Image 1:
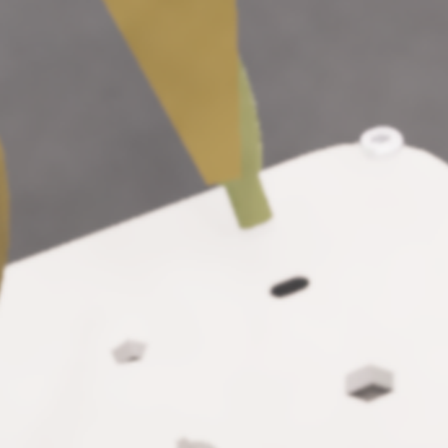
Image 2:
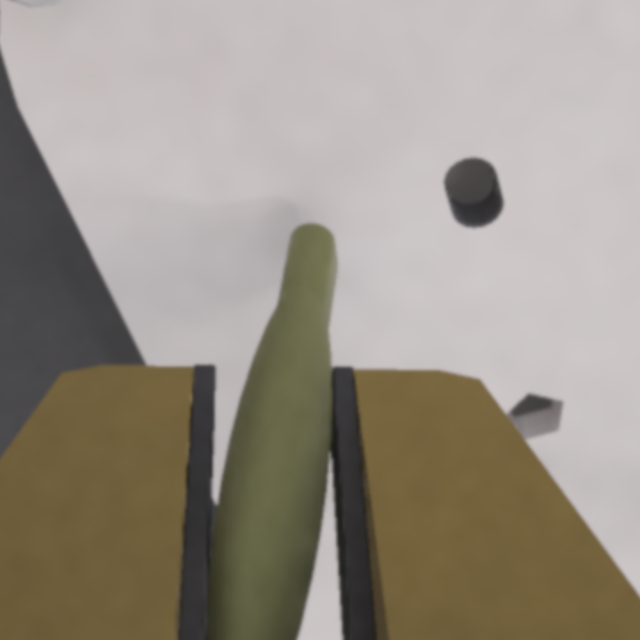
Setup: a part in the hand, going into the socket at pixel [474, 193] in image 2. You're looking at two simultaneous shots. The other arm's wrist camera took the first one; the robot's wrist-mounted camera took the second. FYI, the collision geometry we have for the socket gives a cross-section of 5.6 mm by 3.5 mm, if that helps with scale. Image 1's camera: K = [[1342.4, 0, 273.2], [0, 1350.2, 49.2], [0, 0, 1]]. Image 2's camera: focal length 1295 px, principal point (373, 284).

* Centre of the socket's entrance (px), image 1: (289, 286)
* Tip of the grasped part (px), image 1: (256, 222)
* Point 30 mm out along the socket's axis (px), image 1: (256, 89)
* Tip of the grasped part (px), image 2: (314, 250)
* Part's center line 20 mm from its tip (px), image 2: (277, 474)
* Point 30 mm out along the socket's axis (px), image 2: (564, 480)
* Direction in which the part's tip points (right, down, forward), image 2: [0.08, -0.69, 0.72]
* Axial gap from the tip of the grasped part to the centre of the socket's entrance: 3 mm
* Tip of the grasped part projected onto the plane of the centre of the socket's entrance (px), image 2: (312, 227)
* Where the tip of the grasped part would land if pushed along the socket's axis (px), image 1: (259, 240)
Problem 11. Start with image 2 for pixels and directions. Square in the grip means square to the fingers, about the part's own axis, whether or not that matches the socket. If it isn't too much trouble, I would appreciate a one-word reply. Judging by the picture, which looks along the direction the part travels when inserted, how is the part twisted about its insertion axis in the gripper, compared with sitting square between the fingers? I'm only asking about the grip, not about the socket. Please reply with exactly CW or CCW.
CCW
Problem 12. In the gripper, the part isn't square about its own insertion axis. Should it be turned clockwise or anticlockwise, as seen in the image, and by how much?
clockwise, 9.6°
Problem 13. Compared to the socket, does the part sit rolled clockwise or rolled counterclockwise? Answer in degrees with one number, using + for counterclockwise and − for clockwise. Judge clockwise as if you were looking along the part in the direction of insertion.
-10.9
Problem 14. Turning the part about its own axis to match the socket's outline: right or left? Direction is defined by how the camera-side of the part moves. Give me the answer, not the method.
Left
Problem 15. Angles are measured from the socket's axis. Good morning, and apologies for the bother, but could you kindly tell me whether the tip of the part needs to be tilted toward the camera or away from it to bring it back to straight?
Away
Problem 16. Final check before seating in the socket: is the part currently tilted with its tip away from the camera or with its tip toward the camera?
It is tilted with its tip 6.8° toward the camera.
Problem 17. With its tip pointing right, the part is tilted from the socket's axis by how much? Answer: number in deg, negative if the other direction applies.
11.7
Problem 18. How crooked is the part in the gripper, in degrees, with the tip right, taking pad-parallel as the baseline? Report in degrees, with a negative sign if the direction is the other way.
8.0
